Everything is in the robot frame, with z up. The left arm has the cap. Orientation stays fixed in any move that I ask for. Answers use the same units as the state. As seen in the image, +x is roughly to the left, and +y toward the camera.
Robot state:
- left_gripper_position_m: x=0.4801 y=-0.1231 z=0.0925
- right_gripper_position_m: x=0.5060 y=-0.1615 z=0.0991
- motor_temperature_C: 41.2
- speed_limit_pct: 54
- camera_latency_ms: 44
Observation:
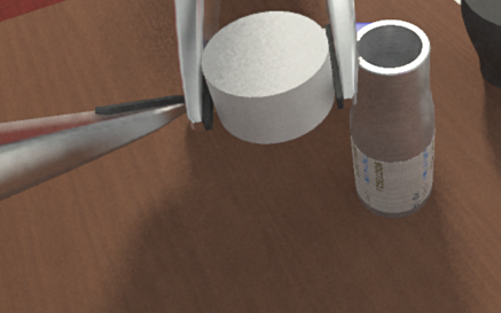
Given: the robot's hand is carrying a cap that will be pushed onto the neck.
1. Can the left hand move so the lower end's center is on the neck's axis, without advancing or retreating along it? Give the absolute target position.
x=0.4486 y=-0.1517 z=0.0925

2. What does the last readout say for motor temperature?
41.2 C
